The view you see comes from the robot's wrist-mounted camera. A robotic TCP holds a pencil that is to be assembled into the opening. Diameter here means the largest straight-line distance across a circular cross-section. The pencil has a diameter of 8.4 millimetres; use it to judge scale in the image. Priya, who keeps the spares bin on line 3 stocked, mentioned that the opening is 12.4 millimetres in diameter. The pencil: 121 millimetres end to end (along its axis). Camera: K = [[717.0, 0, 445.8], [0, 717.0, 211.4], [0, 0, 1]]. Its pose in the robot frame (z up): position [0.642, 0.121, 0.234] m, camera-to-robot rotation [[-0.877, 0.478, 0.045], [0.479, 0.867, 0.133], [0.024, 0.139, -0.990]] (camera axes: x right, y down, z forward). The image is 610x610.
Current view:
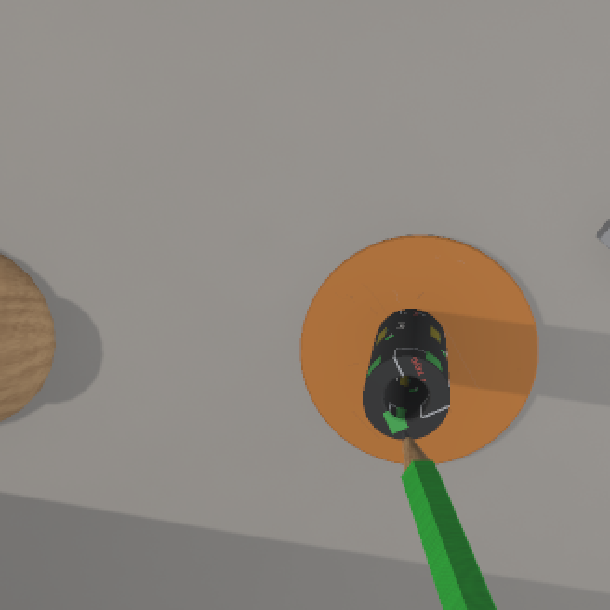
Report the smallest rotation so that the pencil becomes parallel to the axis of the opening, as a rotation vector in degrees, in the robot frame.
[7, 9, 0]

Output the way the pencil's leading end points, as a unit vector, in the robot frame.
[0.16, -0.12, -0.98]

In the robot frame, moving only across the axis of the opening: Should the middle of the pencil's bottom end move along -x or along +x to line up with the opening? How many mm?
+x, 2 mm

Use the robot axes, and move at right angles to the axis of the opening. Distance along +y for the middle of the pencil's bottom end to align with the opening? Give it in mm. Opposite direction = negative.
3

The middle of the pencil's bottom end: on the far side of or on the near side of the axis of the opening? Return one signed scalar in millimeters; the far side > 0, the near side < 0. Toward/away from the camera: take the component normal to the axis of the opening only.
-4

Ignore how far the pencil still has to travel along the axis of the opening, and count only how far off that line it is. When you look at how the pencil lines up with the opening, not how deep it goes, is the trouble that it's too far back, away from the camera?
No

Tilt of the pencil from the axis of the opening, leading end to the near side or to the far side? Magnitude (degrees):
Near side, 1°

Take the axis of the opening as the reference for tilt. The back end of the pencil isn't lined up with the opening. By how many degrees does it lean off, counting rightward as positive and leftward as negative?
+12°

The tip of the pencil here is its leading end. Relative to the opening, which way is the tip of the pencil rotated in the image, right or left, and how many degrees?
Left, 12 degrees
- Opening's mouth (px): [406, 398]
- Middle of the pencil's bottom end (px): [404, 432]
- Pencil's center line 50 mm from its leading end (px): [456, 572]
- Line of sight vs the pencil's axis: 28°
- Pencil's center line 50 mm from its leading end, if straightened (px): [394, 569]
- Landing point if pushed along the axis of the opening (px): [408, 386]
